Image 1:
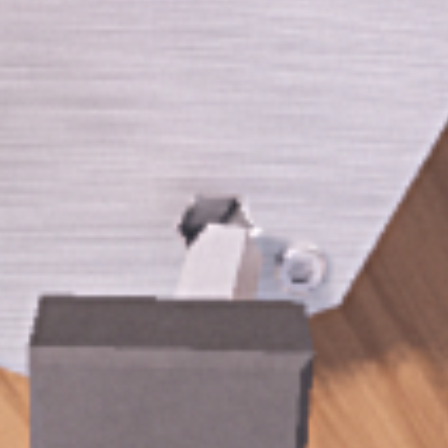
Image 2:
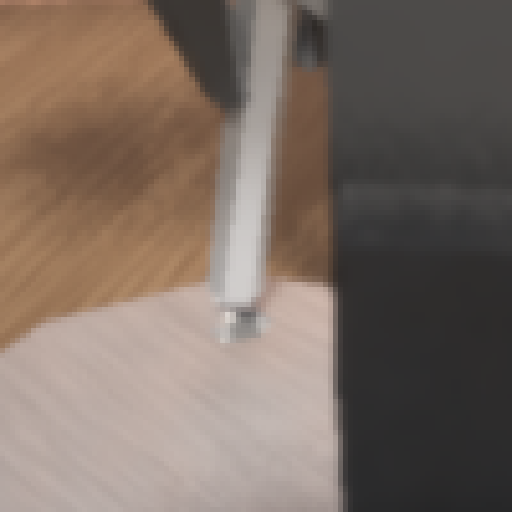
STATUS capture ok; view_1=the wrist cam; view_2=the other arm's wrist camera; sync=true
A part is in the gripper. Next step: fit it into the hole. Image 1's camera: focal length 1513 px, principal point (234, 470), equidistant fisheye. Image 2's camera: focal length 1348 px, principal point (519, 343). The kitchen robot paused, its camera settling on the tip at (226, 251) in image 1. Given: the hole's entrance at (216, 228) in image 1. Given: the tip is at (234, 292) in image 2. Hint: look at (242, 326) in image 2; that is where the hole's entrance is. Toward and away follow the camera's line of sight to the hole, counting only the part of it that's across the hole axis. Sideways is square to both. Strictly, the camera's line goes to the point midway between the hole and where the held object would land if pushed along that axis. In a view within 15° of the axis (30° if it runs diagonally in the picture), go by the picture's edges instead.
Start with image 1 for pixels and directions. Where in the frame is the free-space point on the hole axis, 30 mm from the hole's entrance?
(272, 346)

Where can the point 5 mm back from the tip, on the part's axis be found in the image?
(220, 274)

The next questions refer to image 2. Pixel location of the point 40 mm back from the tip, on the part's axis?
(261, 68)

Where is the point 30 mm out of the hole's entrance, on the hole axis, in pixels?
(199, 154)

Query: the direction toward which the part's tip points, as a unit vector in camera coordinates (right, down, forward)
[-0.22, 0.76, 0.61]

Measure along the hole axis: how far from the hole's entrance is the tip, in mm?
6 mm

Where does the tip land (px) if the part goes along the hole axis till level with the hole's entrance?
(242, 326)

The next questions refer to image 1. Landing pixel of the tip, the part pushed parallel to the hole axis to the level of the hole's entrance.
(216, 229)

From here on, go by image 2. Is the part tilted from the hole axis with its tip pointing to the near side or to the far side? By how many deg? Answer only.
Far side, 12 degrees

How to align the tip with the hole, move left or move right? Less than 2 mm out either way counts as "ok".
ok

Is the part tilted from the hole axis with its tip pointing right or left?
Left

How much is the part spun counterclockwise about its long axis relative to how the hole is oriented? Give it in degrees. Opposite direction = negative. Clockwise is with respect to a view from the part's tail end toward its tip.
+2

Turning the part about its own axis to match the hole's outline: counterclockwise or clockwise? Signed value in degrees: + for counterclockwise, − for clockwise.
-2

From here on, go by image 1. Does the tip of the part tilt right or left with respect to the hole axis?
Right

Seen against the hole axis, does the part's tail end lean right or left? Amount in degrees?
Left, 20 degrees
